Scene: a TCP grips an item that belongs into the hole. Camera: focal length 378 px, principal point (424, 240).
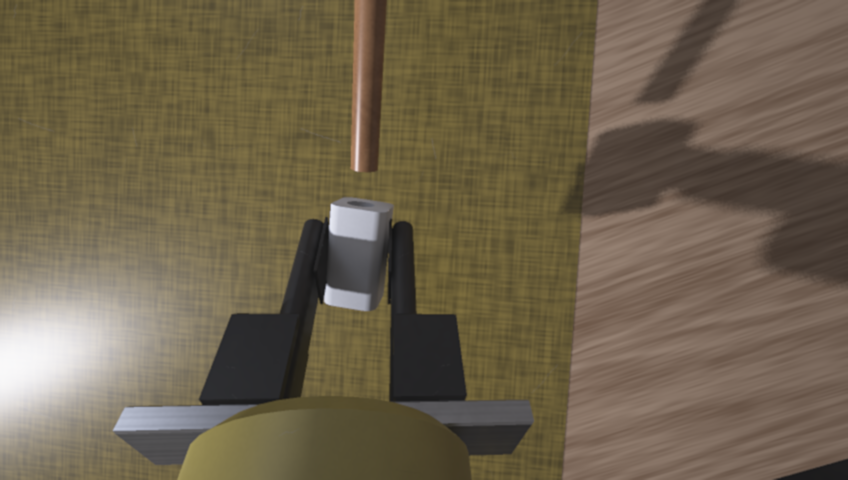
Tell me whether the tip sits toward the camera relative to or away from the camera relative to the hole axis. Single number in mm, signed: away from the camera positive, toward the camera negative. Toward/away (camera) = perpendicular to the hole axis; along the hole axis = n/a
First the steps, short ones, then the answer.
Tip at (364, 168), hole at (360, 204)
Gap along the axis ≈ 12.8 mm
Pushed straight in, it lands at (361, 202)
Its miss has a component of 1.1 px away from the camera
Scale that way ≈ 0.49 px/mm
Offset = 1.1 / 0.49 = 2.2 mm
Answer: 2.2
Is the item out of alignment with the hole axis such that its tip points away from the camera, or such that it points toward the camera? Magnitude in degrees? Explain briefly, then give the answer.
If it were straight, the item would be seen about 84° from end-on
It's seen about 77° from end-on
Its back end leans 84 - 77 = 7° toward the camera, so its tip points away from the camera
Answer: away, 7°
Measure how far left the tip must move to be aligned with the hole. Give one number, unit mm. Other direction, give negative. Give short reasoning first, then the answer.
Tip at (364, 168), hole at (360, 204)
Gap along the axis ≈ 12.8 mm
Pushed straight in, it lands at (361, 202)
Its miss has a component of 0.4 px right
Scale that way ≈ 2.71 px/mm
Offset = 0.4 / 2.71 = 0.1 mm
Answer: 0.1
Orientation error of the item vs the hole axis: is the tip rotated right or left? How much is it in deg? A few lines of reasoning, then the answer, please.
Tip at (364, 168)
50 mm back along its center line: (370, 13)
If it were straight, that would be at (378, 18)
The difference has a component of 8.1 px left
At about 3.13 px/mm, that's 8.1 / 3.13 = 2.6 mm
Its back end leans asin(2.6 / 50) = 3° that way, so its tip points right
Answer: right, 3°
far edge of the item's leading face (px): (364, 165)
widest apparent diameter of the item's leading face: 27 px
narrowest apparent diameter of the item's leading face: 6 px
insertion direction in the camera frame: [-0.13, 0.96, 0.26]
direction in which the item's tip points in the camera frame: [-0.10, 0.91, 0.39]
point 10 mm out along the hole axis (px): (363, 177)
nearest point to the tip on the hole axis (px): (363, 169)
